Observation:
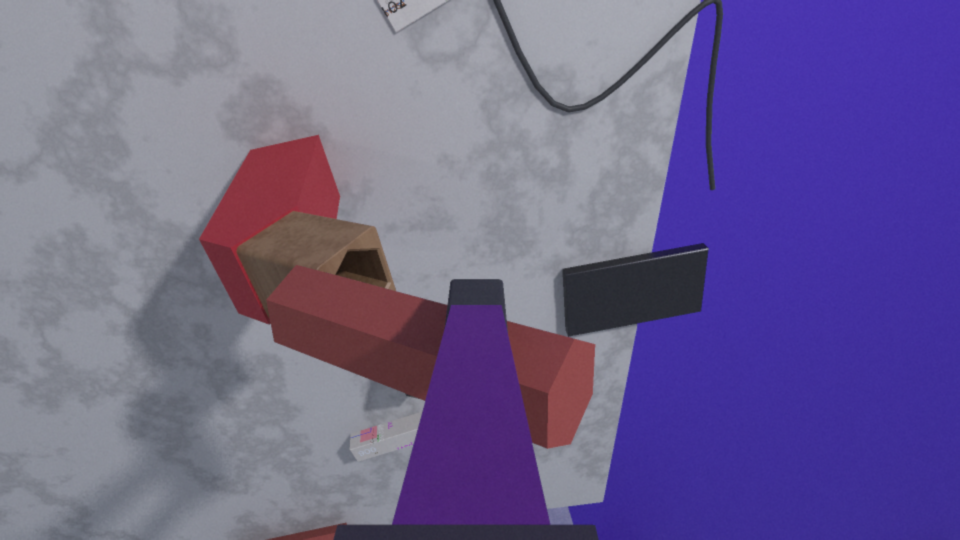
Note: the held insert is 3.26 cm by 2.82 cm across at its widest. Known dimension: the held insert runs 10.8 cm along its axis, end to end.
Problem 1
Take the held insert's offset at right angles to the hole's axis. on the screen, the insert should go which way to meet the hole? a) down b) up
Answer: b
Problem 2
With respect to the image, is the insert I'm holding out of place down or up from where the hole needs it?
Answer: down
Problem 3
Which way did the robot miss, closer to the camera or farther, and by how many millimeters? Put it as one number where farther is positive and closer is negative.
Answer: -26.2 mm
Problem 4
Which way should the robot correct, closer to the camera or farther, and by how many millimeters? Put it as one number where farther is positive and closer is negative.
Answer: +26.2 mm
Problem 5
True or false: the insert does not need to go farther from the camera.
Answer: False
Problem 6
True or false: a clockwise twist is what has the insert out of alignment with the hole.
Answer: True
